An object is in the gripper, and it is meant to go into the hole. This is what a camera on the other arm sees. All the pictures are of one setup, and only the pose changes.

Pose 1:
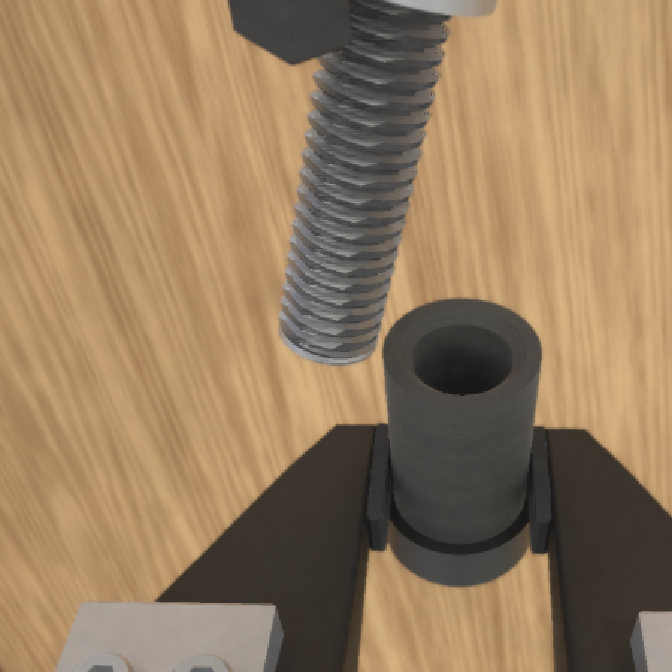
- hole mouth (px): x=462, y=349
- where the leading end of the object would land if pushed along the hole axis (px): x=330, y=359
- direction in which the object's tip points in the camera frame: [-0.26, 0.75, 0.62]

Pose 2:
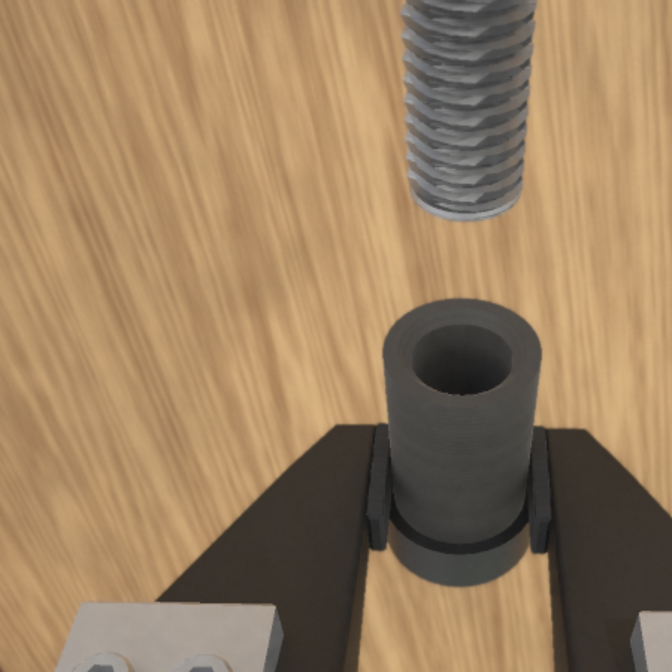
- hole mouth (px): x=462, y=349
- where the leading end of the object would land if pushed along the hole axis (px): x=462, y=349
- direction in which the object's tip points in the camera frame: [-0.01, 0.65, 0.76]

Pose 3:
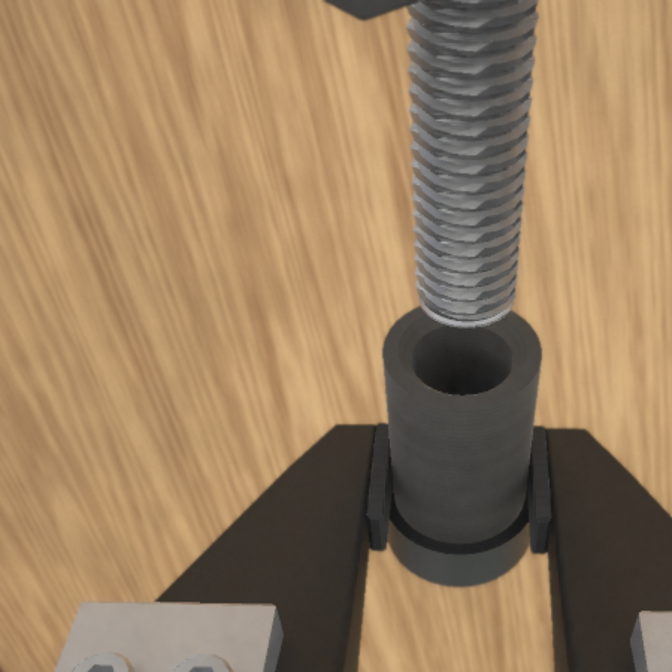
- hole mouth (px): x=462, y=349
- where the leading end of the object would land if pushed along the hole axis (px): x=465, y=338
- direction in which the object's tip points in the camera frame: [-0.01, 0.65, 0.76]

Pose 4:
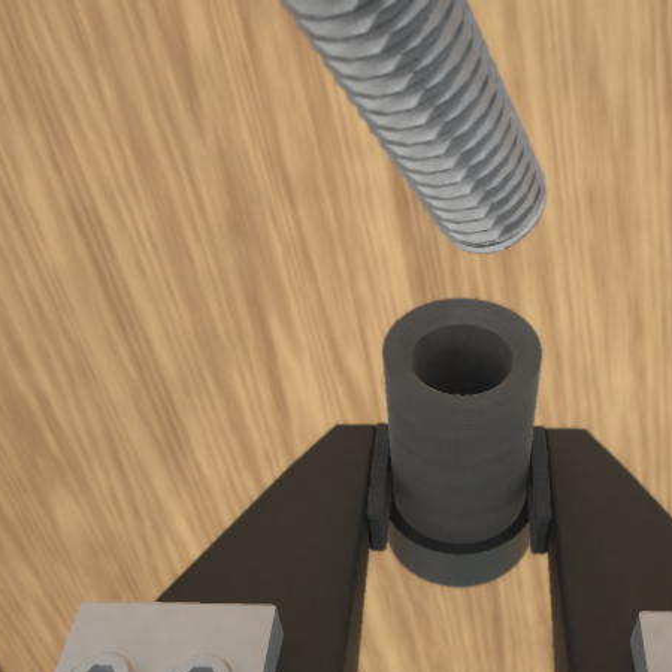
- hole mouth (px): x=462, y=349
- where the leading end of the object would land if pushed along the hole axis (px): x=485, y=356
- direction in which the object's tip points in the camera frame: [0.35, 0.30, 0.89]

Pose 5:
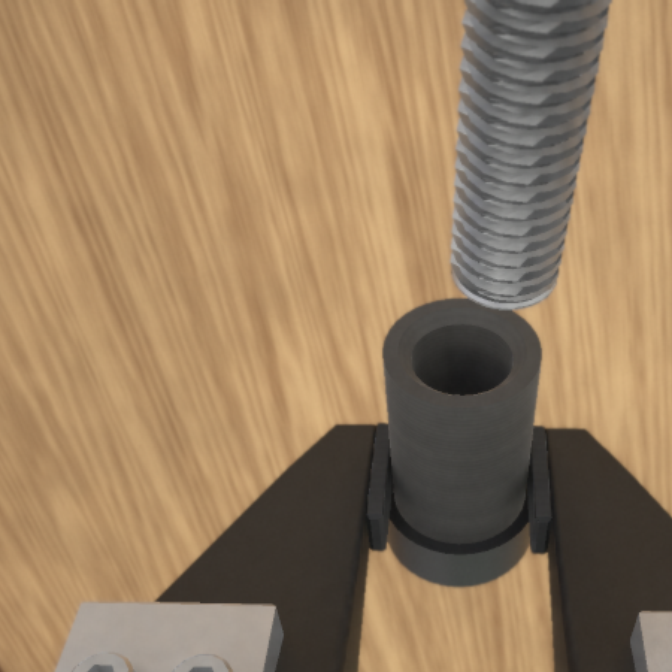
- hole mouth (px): x=462, y=349
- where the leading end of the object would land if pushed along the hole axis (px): x=497, y=365
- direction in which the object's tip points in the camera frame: [-0.05, 0.58, 0.81]

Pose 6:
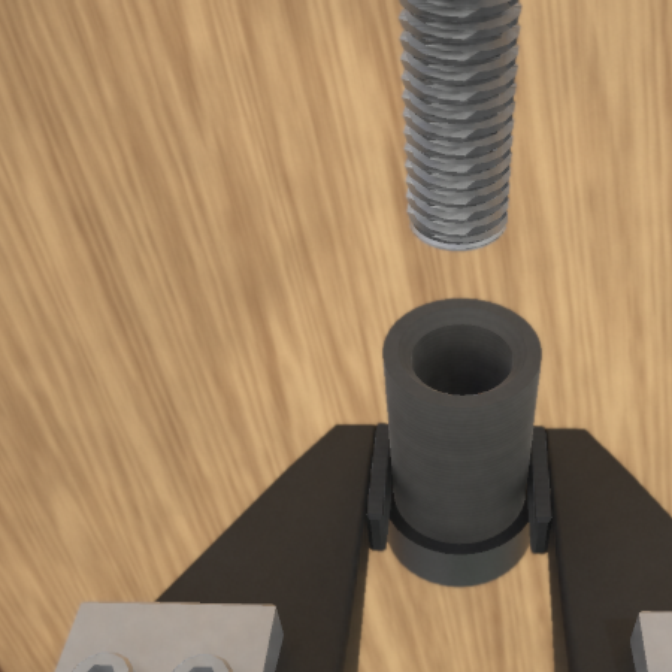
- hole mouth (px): x=462, y=349
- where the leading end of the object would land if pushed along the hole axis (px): x=456, y=306
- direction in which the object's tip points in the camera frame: [-0.01, 0.65, 0.76]

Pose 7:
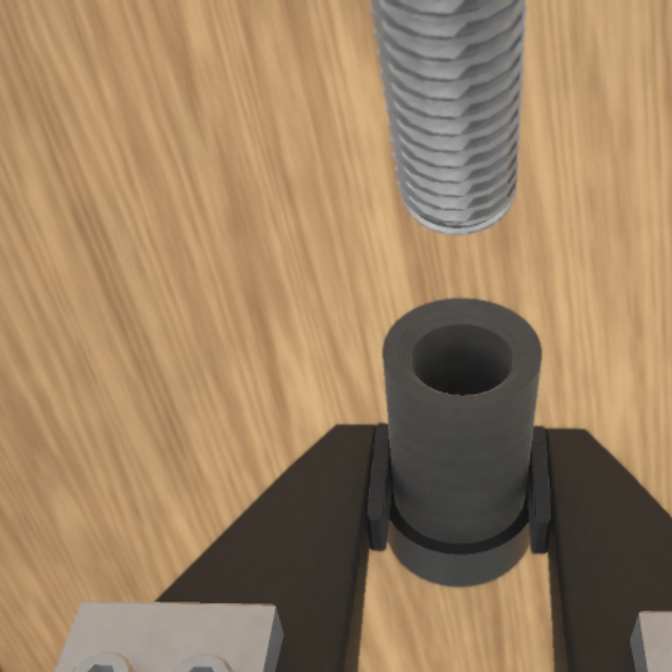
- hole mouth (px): x=462, y=349
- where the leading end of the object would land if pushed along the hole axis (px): x=456, y=358
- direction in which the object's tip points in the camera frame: [0.03, 0.36, 0.93]

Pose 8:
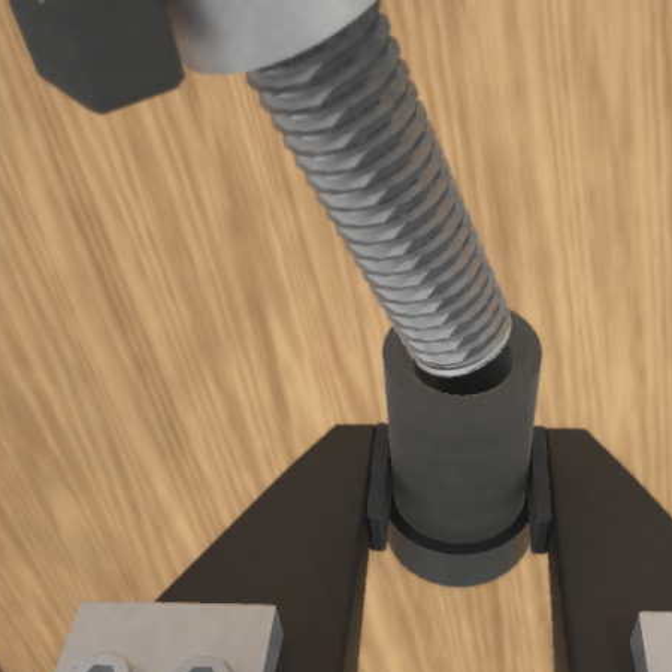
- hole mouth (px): x=462, y=349
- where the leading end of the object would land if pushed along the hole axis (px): x=460, y=391
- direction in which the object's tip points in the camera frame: [0.32, 0.54, 0.78]
